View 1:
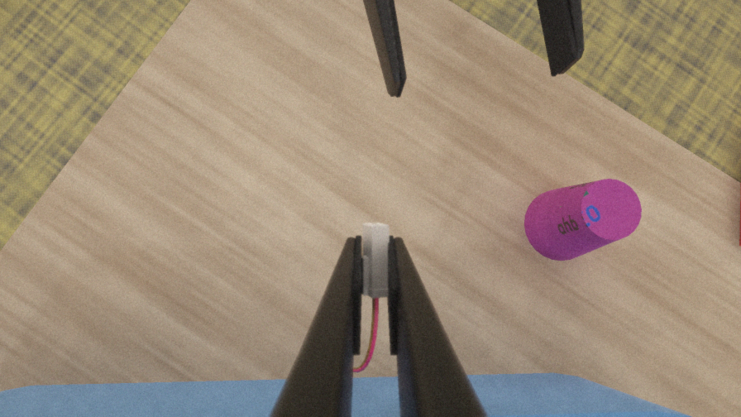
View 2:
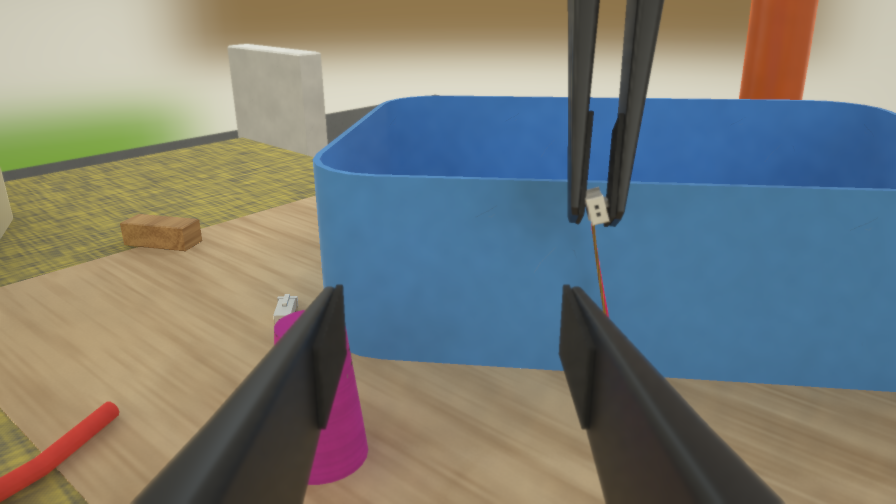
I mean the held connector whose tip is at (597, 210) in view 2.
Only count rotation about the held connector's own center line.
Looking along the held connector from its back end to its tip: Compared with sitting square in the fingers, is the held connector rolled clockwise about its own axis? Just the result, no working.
Yes
